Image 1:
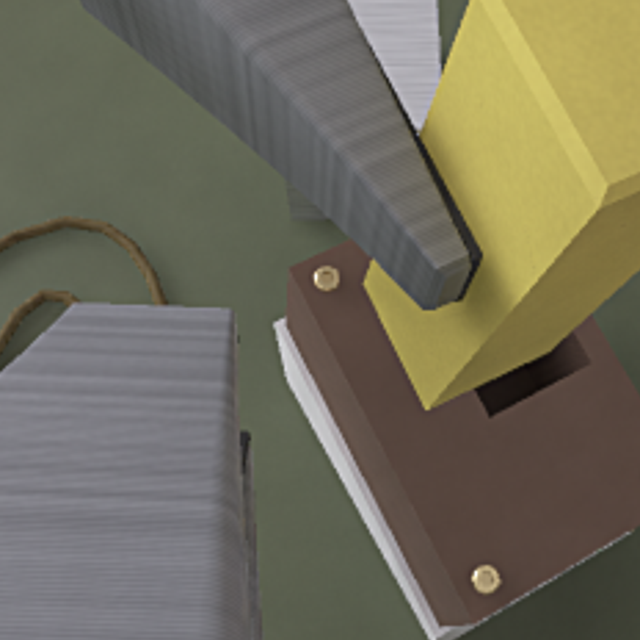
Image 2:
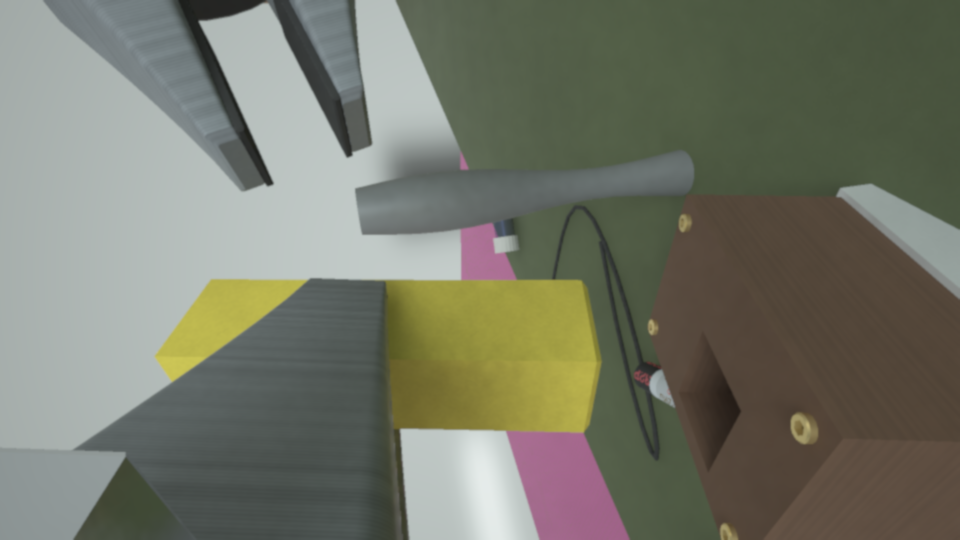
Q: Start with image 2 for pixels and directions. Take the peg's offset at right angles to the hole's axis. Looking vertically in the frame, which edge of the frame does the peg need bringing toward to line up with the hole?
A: The bottom edge
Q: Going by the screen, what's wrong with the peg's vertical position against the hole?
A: It's high
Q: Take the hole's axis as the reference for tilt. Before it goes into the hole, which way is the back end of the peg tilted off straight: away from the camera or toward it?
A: The back end is tilted 2° away from the camera.
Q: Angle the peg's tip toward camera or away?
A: away
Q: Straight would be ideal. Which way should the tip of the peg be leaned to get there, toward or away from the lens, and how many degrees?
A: Away from the lens, 2°
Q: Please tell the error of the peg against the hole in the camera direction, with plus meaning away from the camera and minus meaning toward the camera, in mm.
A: -14.7 mm
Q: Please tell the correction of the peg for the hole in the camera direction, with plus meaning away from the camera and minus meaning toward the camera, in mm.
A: +14.7 mm
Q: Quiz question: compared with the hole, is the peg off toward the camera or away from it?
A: Toward it
